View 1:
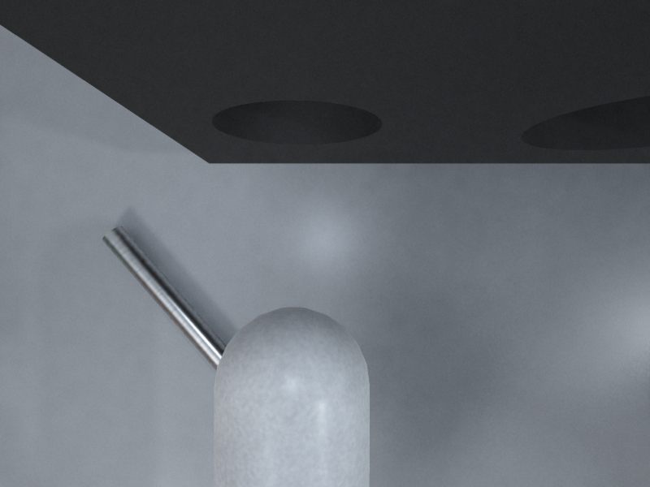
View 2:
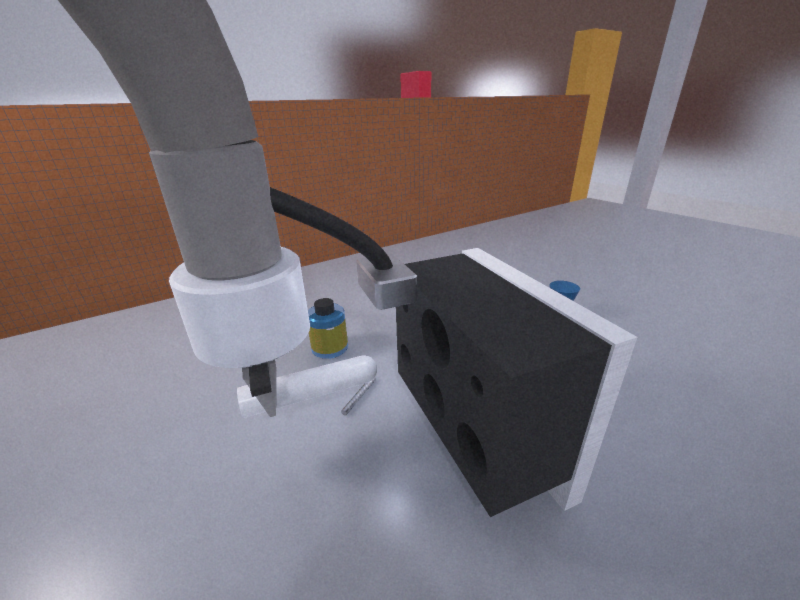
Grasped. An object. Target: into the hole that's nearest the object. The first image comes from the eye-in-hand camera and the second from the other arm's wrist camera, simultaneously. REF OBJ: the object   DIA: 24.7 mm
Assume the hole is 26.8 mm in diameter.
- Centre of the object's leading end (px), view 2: (376, 365)
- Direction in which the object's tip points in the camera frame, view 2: [0.93, -0.20, 0.32]
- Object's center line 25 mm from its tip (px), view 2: (349, 373)
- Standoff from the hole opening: 29.2 mm

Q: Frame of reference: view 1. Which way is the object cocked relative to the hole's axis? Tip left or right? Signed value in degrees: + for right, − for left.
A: 0.1

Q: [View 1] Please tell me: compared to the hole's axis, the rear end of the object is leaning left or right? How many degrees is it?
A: 0.1 deg left
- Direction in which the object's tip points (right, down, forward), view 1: [0.00, -1.00, -0.01]
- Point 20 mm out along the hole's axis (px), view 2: (386, 363)
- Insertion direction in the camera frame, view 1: [0.00, -1.00, -0.01]
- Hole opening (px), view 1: (297, 126)
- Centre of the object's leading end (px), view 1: (293, 309)
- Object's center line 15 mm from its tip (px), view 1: (292, 402)
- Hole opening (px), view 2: (406, 357)
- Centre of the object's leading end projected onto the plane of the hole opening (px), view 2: (405, 357)
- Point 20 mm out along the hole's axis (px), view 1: (297, 252)
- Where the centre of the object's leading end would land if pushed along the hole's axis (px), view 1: (292, 127)

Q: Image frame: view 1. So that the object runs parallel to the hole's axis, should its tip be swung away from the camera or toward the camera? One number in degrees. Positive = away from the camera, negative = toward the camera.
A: 0.0

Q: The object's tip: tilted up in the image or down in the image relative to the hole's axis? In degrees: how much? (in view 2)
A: 0.1 deg down
